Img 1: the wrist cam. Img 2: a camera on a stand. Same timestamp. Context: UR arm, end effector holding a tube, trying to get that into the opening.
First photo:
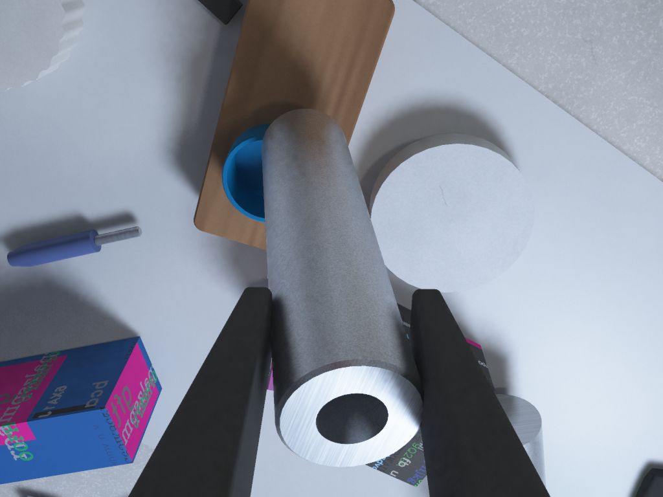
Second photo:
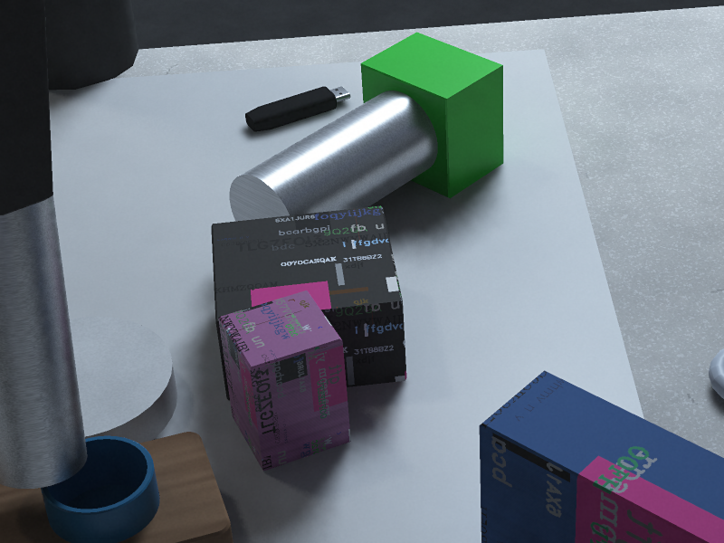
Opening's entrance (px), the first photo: (268, 180)
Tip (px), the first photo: (304, 149)
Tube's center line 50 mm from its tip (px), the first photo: (319, 236)
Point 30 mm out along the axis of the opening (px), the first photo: (257, 219)
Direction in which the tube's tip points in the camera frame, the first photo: [-0.11, -0.55, 0.83]
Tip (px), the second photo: (37, 461)
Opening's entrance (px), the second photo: (96, 473)
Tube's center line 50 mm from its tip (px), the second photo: (12, 291)
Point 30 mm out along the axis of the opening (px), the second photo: (78, 385)
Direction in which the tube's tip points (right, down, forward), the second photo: [0.03, 0.90, 0.44]
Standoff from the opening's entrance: 2.4 mm
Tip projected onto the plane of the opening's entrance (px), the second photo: (39, 467)
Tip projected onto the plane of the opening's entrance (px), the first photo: (304, 146)

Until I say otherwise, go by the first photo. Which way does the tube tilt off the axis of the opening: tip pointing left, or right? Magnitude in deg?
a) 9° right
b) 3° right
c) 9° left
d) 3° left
c

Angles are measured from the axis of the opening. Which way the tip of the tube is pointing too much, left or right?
It points too much to the left.

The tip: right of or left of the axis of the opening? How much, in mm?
Right, 8.4 mm

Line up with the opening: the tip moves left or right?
Left

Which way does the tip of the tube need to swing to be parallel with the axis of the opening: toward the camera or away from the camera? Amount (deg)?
Away, 5°

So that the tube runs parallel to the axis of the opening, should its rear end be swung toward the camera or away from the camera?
Toward

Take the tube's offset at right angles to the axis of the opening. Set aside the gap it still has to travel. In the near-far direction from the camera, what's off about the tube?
It's too near the camera.

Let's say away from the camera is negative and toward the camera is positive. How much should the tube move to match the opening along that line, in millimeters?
-13.7 mm

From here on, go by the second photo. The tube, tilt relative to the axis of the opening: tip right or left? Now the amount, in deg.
Left, 4°

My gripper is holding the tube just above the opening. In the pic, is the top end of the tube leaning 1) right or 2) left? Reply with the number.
1

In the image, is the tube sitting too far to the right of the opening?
No

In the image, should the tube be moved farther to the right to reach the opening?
Yes
